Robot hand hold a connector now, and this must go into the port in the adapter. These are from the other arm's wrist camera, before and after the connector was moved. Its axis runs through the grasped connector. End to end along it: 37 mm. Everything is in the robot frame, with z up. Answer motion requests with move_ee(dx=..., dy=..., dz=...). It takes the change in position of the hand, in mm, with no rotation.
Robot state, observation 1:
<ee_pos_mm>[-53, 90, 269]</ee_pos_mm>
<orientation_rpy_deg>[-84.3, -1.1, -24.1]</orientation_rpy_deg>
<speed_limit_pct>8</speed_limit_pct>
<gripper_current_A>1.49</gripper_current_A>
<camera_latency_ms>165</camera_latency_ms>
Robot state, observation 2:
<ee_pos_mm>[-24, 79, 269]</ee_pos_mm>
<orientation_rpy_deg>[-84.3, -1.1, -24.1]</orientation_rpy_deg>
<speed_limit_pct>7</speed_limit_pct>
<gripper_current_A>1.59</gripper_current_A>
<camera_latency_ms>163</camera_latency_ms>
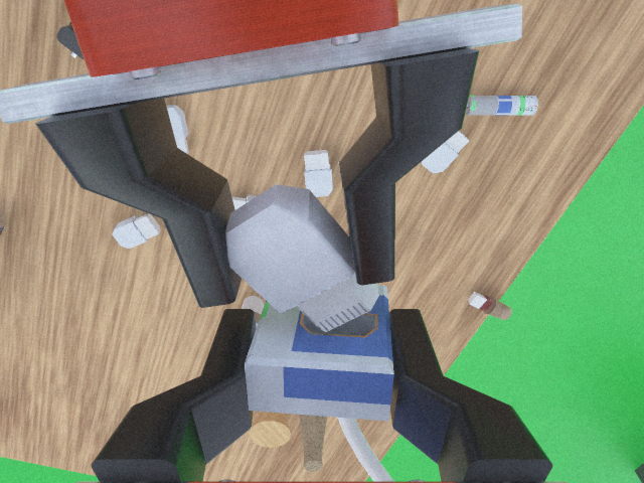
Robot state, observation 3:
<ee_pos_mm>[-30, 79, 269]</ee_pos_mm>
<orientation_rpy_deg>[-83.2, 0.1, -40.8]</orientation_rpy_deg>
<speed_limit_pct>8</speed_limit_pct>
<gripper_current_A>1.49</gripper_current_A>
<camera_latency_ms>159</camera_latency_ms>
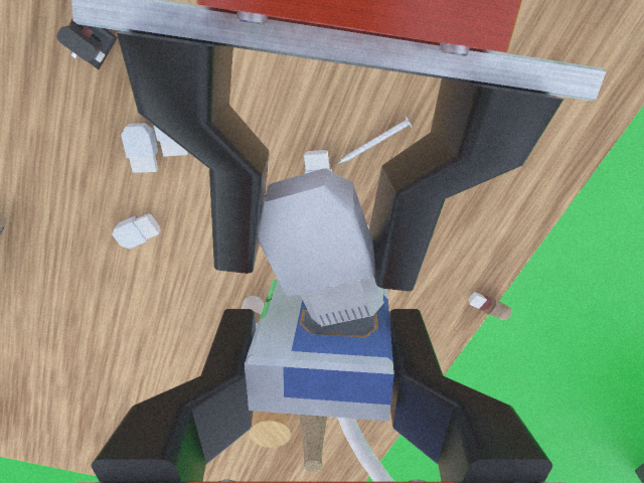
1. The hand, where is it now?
[-30, 79, 269]
